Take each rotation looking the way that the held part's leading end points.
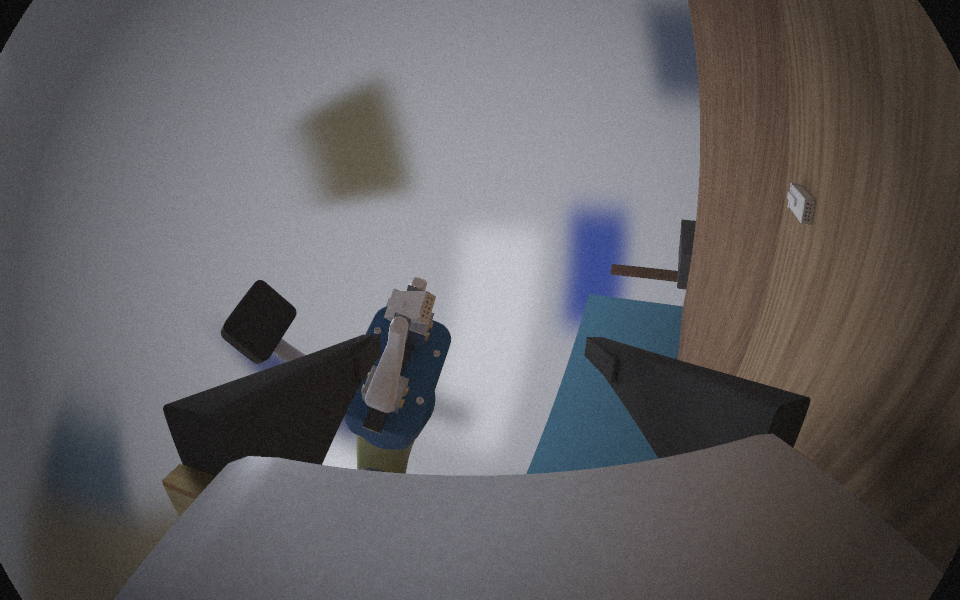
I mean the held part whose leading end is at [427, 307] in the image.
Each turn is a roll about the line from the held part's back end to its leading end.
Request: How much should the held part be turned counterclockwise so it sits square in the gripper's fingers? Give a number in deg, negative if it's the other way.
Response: 18
